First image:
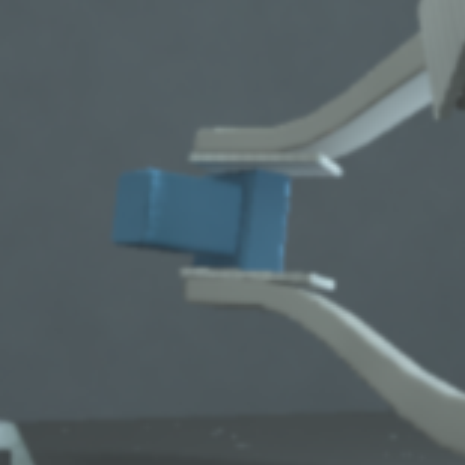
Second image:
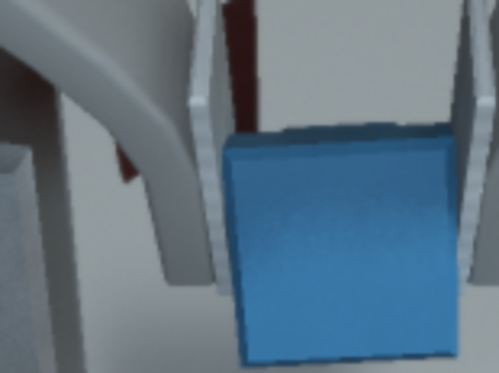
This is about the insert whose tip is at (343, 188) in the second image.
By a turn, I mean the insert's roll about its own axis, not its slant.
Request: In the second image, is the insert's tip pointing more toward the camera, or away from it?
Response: Away
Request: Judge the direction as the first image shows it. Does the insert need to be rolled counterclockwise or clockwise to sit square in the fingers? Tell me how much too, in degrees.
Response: Counterclockwise, 3°
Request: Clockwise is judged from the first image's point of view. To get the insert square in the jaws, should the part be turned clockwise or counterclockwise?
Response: Counterclockwise
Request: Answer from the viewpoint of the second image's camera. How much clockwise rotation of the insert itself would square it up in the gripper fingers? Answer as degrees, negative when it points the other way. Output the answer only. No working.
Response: 3
